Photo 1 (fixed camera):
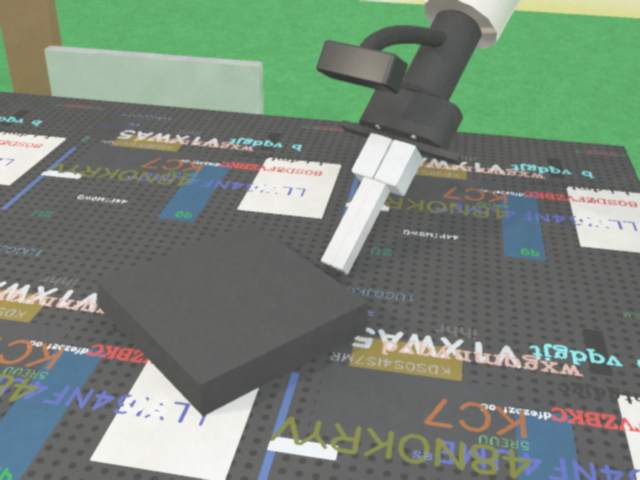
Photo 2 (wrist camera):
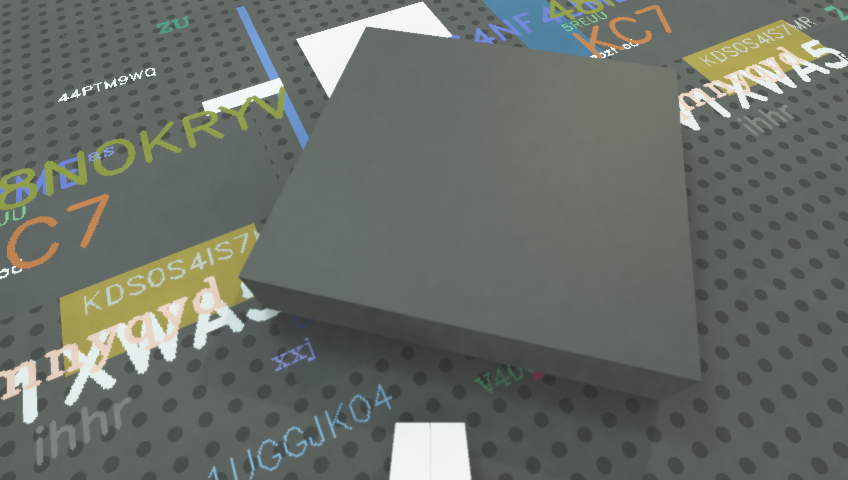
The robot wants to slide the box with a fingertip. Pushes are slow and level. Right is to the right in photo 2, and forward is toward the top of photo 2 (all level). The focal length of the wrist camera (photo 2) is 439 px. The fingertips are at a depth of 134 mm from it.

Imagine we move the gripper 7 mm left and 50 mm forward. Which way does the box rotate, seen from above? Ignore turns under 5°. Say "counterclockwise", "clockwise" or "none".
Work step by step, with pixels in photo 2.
The push goes from (430, 438) to (410, 289).
In photo 2, it goes mostly up.
The center of mass is at (486, 179). Projected to the push's height, it's at (484, 189).
The push's line passes left of the center of mass.
Pushing up, left of the center of mass, turns it clockwise.
Answer: clockwise

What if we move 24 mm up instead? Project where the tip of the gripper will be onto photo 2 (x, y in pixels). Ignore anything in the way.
(430, 426)

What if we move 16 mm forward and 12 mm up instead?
(429, 374)

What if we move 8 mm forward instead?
(429, 409)
